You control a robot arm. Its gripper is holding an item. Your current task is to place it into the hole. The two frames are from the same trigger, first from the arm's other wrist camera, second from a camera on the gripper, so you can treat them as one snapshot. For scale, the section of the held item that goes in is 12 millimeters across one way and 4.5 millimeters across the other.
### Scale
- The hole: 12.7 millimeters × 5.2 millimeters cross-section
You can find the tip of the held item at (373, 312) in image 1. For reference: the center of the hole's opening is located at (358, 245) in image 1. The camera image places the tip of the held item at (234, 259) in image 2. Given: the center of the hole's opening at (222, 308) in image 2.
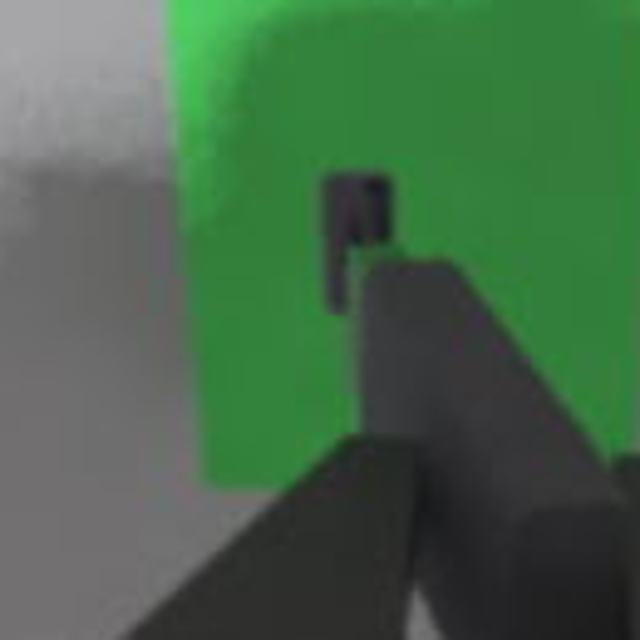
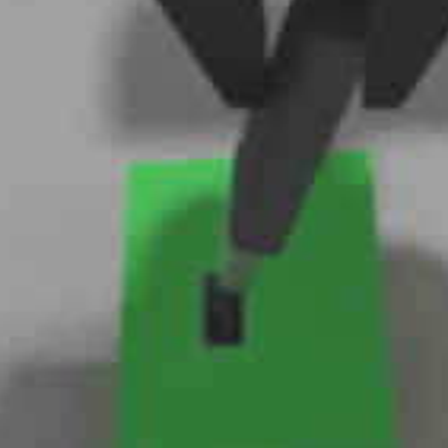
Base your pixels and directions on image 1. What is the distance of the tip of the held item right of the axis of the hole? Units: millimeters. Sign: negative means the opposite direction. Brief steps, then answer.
Tip at (373, 312), hole at (358, 245)
Gap along the axis ≈ 13.1 mm
Pushed straight in, it lands at (391, 247)
Its miss has a component of 31.9 px right
Scale that way ≈ 11.3 px/mm
Offset = 31.9 / 11.3 = 2.8 mm
Final answer: 2.8
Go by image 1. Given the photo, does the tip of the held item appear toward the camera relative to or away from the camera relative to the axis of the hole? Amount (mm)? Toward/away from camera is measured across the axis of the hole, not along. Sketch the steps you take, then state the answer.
Image 1: tip at (373, 312), hole at (358, 245)
Image 2: tip at (234, 259), hole at (222, 308)
Let g be the gap along the axis, d the offset away from image 1's camera, and s the offset to the right in image 1
s ≈ 2.8 mm
In image 1 it looks 4.9 mm out along the axis: 0.43 g + 0.9 d - 0.02 s = 4.9
In image 2 it looks 6.8 mm out along the axis: 0.55 g - 0.76 d - 0.33 s = 6.8
Solving: g = 13.0 mm, d = -0.7 mm
Final answer: Toward, 0.7 mm
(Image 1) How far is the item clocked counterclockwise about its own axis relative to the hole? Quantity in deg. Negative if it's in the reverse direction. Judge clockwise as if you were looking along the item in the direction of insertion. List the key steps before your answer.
Across its tip, its midline runs from (346, 314) to (400, 311)
Matched to the hole, that would run from (346, 315) to (400, 309)
So it's rolled about 3° clockwise
Final answer: -3
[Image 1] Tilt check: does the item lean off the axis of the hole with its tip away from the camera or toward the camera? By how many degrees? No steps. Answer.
Away, 10°
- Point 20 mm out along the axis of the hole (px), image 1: (326, 349)
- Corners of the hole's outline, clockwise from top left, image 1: (327, 177), (386, 178), (389, 310), (332, 308)
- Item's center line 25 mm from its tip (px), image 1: (452, 443)
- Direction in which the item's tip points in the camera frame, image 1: [-0.17, -0.40, 0.90]
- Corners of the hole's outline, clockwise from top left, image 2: (205, 276), (238, 274), (240, 342), (206, 344)
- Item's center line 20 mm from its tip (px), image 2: (271, 168)
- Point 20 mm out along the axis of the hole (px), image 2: (209, 232)
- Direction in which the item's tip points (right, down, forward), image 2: [-0.30, 0.58, 0.76]
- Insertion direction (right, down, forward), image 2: [0.03, 0.53, 0.85]
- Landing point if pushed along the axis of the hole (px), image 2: (241, 308)
